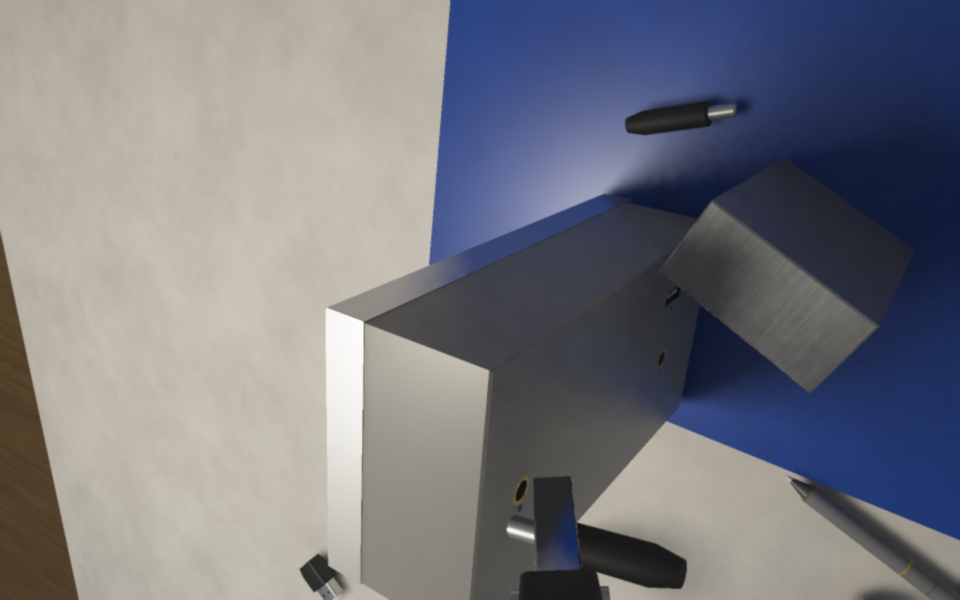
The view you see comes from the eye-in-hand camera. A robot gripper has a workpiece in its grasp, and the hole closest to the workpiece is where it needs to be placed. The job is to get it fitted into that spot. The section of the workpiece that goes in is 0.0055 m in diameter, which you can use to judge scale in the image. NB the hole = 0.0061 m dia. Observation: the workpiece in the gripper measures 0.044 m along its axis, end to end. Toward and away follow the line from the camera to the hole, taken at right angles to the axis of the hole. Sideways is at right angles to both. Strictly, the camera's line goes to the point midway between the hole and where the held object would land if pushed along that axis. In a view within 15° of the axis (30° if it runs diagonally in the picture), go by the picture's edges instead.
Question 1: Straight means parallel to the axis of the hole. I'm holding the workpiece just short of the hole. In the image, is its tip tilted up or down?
Down
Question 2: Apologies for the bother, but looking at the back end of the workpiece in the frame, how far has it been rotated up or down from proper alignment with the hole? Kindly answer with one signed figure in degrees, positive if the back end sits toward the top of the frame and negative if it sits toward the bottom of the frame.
+9.2°
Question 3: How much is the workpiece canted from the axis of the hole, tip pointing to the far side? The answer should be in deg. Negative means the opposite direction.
4.9
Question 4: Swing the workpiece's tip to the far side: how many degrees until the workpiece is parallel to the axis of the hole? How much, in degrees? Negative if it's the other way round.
-4.9
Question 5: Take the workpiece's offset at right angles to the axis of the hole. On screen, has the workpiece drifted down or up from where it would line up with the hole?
Down
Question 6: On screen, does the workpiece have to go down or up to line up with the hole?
Up
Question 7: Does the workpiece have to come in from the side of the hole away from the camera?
No
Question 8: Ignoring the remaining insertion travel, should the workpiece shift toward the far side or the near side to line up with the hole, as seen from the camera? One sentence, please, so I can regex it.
It should shift toward the far side.
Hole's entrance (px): x=521, y=490
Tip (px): x=510, y=525
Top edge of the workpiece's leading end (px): x=512, y=517
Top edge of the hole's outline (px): x=525, y=480
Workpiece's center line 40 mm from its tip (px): x=664, y=569
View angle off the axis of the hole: 68.5 degrees
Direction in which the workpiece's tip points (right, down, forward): [-0.85, -0.09, 0.52]
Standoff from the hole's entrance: 5.9 mm
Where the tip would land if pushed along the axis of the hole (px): x=490, y=515
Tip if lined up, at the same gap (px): x=539, y=499
